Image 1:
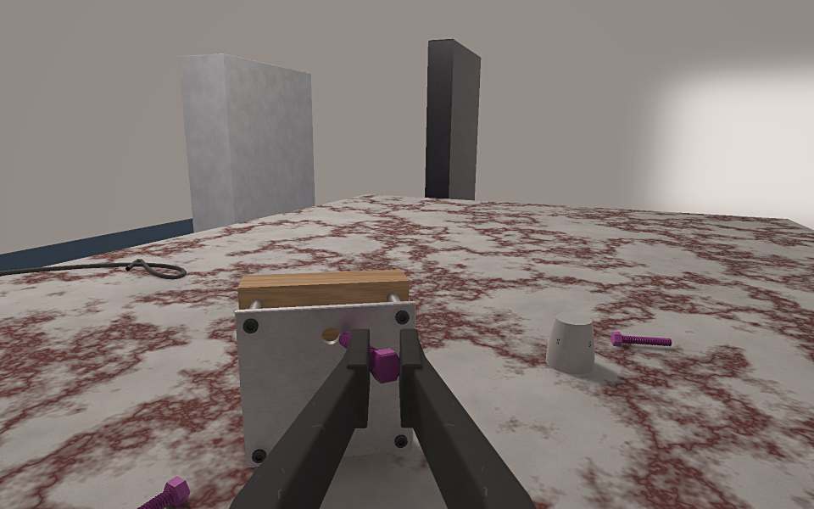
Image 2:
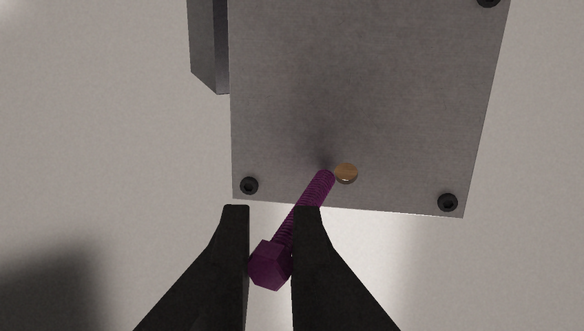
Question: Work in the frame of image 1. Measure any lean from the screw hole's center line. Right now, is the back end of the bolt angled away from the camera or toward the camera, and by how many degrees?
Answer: Toward the camera, 6 degrees
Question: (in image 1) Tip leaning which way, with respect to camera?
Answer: Away from the camera.
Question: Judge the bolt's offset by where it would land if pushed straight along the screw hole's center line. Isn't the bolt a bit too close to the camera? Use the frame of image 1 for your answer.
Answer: No
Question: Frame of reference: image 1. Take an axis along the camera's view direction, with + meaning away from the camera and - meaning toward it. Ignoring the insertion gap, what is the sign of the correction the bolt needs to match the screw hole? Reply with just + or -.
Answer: -
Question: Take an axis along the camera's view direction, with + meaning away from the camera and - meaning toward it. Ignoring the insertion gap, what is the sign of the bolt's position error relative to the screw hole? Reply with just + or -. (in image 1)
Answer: +
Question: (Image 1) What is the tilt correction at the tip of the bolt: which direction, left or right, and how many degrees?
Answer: Right, 17°
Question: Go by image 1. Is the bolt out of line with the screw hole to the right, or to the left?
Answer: right
